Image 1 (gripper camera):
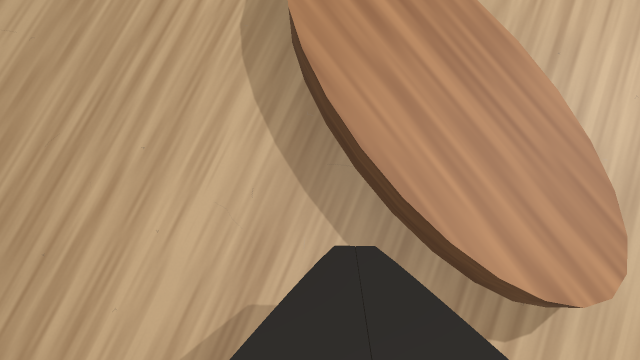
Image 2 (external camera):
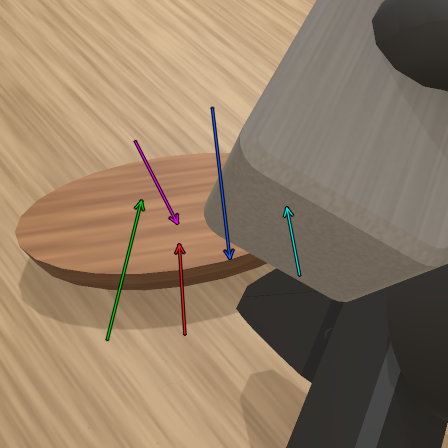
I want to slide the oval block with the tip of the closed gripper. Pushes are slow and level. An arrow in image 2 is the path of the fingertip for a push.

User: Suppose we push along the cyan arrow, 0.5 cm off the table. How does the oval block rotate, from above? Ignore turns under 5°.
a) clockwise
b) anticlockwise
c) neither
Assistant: b
